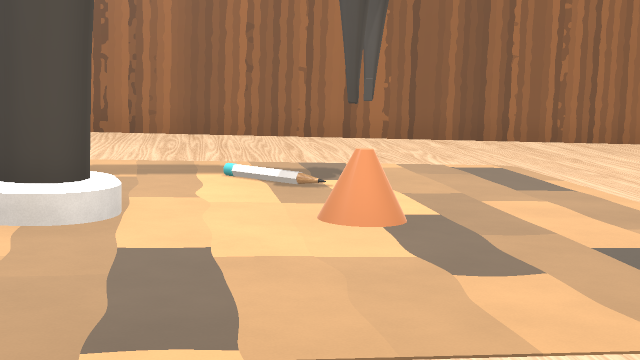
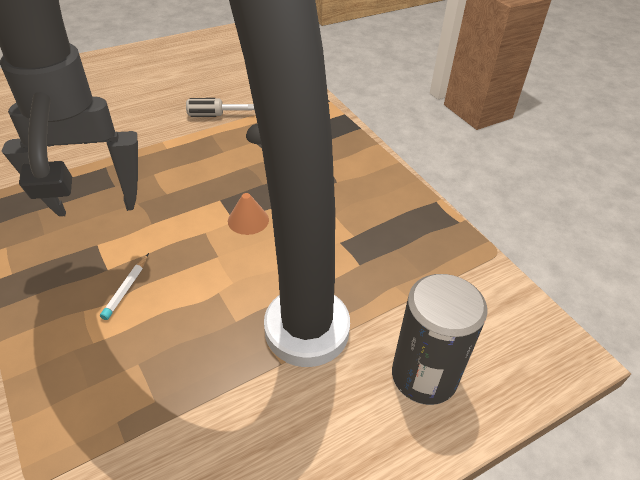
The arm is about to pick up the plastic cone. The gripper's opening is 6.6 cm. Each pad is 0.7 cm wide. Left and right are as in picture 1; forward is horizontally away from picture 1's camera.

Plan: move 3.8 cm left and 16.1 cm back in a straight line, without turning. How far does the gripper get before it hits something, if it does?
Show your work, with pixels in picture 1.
Path of the gripper's tip: [361, 102] to [308, 110]
Height above the table: 6.2 cm to 6.2 cm
Nothing is in the way.
Answer: All the way
